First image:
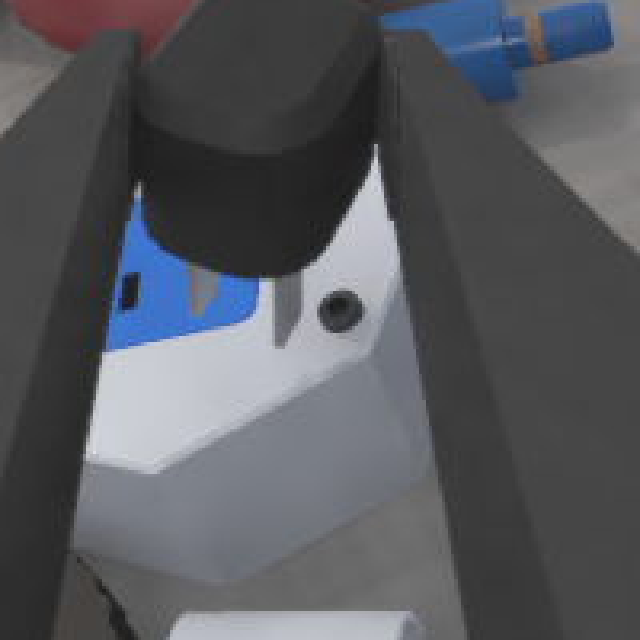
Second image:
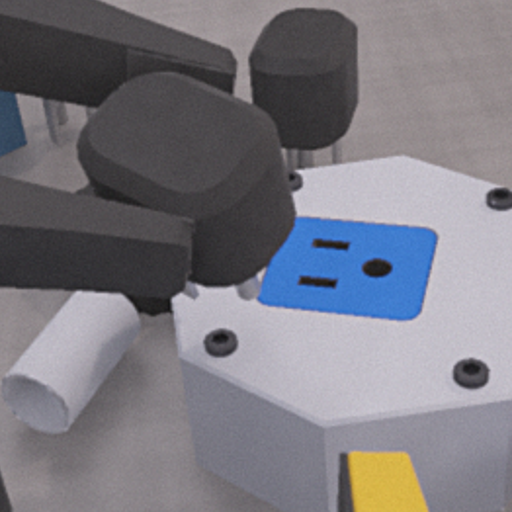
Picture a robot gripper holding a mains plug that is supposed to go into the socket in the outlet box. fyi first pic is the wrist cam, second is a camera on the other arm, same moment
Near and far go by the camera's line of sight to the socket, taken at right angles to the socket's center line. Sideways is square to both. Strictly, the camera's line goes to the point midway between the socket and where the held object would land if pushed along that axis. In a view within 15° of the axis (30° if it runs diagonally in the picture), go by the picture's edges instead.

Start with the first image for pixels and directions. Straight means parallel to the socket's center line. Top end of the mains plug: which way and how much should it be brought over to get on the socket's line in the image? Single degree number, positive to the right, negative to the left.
-17°
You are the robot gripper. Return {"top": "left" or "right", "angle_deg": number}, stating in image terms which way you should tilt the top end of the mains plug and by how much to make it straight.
{"top": "left", "angle_deg": 17}
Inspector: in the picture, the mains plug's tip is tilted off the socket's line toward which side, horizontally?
Left
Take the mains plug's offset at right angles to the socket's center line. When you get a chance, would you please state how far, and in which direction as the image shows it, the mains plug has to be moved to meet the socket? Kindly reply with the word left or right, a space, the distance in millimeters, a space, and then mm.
left 9.8 mm
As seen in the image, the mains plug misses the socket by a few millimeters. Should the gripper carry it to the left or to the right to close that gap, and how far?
To the left, 9.8 mm
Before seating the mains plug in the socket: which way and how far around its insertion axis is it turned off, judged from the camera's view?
clockwise 23°
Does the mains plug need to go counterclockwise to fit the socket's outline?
Yes
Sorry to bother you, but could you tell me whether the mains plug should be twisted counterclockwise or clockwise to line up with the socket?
Counterclockwise
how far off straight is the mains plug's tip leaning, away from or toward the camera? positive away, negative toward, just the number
+9°
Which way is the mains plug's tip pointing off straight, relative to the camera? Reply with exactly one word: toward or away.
away
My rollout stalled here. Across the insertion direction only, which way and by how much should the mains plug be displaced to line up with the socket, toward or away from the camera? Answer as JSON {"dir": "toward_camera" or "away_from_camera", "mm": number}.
{"dir": "away_from_camera", "mm": 26.1}
